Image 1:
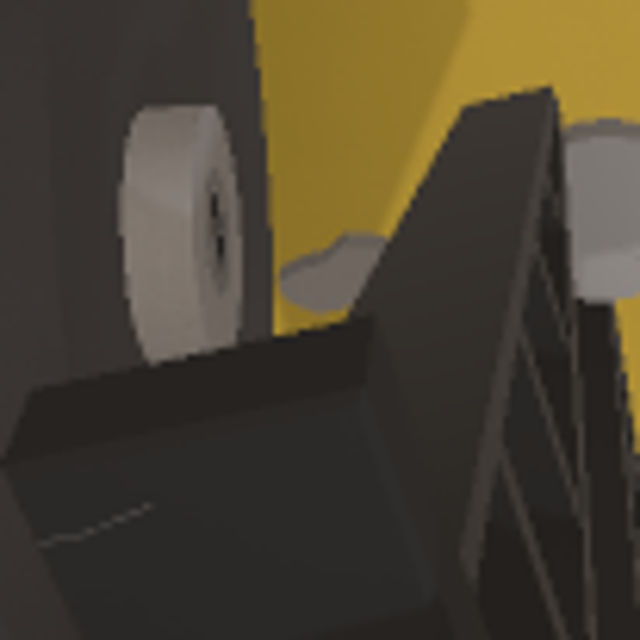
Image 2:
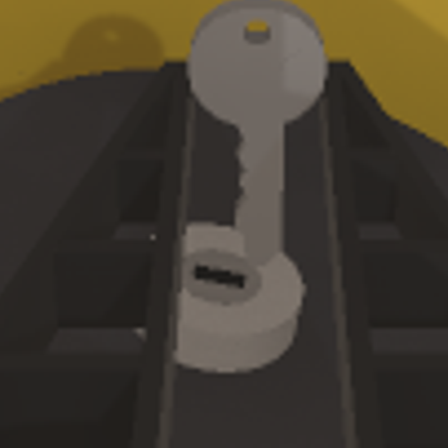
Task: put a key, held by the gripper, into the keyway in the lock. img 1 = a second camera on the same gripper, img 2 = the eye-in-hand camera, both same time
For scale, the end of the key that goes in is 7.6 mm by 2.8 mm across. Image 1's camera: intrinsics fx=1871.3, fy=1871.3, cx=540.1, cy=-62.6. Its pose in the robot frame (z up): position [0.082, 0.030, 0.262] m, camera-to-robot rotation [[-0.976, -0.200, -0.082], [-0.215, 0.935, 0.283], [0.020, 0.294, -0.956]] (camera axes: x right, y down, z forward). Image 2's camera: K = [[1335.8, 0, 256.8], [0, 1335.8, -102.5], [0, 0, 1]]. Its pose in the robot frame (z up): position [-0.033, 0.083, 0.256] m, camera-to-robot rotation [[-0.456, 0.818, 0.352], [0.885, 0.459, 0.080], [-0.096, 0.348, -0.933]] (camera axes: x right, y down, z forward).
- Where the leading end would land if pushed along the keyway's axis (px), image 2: (250,294)
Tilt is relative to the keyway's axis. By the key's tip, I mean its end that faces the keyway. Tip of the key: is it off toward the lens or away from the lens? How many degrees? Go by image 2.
Away from the lens, 2.8°
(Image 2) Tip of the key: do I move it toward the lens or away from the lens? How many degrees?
Toward the lens, 2.8°
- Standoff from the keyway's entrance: 6.5 mm
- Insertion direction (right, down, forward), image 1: [-1.00, 0.09, 0.01]
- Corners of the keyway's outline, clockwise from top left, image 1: (215,188), (225,258), (220,274), (210,202)
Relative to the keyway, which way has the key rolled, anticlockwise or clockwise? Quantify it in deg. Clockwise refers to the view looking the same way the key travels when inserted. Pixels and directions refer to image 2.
Hard to tell from this view: somewhere between 5.0° clockwise and 29.0° anticlockwise. A closer look or another angle would help.
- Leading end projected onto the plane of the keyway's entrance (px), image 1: (220,288)
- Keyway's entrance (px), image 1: (217,231)
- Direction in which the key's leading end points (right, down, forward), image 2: [0.00, 0.92, 0.39]
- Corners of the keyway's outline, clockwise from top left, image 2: (194,264), (246,275), (243,288), (191,278)
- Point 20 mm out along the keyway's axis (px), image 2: (240,168)
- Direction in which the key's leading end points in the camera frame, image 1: [-0.97, 0.23, 0.10]
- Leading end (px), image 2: (257,260)
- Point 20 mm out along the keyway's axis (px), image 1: (406,214)
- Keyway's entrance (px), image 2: (219,276)
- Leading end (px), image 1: (282,283)
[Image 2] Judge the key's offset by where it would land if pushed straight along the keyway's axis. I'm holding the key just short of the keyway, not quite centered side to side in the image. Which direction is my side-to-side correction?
Leftward.
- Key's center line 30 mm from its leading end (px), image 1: (559,221)
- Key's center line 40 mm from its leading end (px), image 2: (257,30)
